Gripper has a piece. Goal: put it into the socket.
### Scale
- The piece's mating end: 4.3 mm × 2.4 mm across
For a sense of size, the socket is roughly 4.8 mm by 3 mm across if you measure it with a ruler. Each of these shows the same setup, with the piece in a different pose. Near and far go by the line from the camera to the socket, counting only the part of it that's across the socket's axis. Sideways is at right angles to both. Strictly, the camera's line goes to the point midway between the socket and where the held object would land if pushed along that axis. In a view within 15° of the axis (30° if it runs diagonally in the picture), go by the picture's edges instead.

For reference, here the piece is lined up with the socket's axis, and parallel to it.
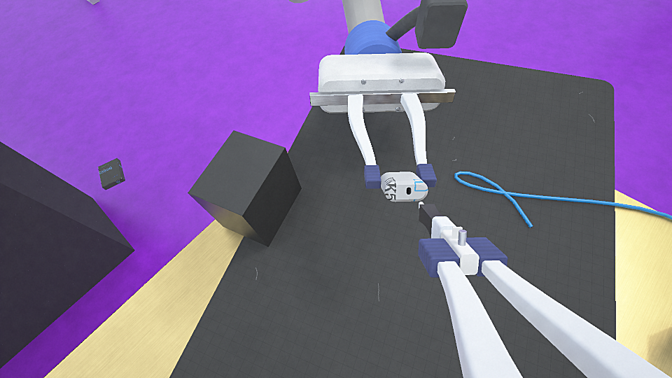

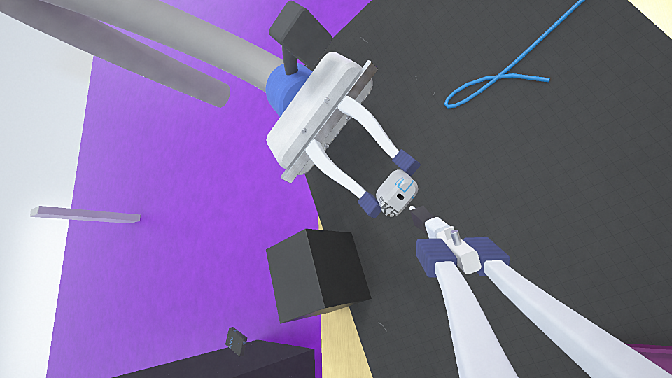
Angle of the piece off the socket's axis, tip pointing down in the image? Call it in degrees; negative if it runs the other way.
+2
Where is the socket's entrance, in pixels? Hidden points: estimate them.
(400, 196)

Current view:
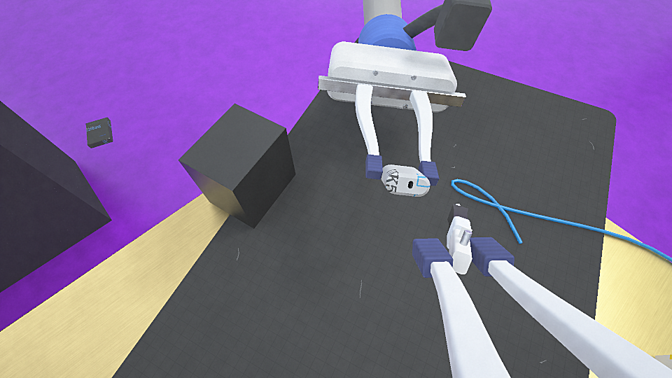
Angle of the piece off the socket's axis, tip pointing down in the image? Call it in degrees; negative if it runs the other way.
0
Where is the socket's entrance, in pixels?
(410, 184)

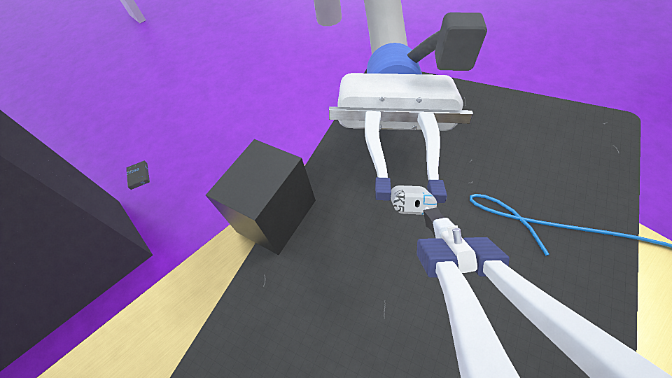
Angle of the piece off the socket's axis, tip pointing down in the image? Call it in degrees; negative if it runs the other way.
0
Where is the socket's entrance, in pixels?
(417, 203)

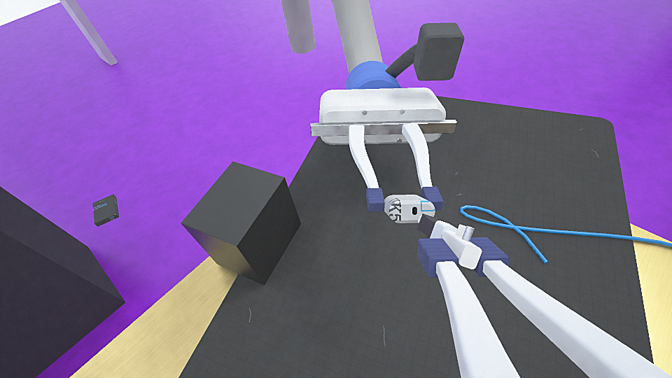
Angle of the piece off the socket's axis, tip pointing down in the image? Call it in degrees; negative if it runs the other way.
0
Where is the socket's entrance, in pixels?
(414, 210)

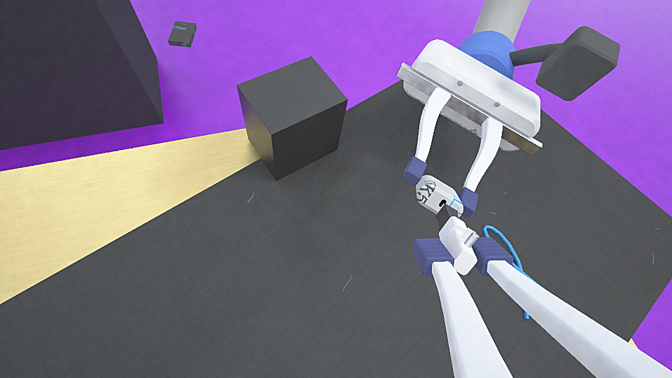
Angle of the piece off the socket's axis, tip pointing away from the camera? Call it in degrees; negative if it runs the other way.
0
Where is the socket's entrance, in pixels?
(442, 203)

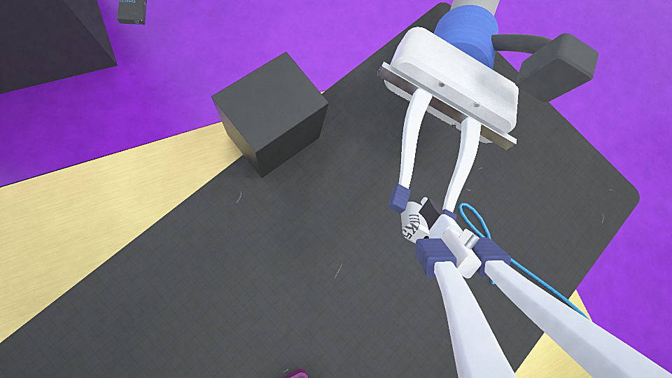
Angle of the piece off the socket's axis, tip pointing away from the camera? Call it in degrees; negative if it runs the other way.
+8
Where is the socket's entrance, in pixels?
(425, 238)

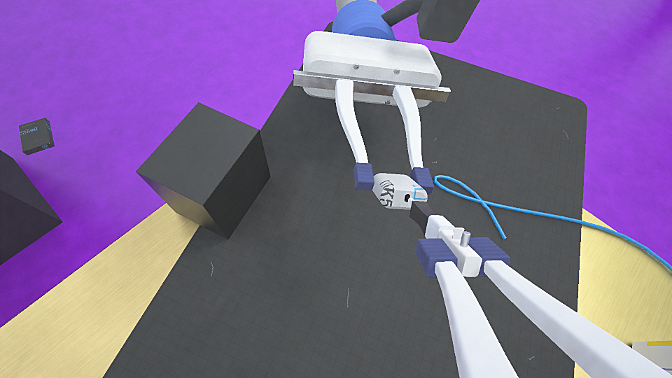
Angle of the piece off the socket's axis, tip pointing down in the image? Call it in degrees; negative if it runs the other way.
0
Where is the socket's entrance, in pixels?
(407, 198)
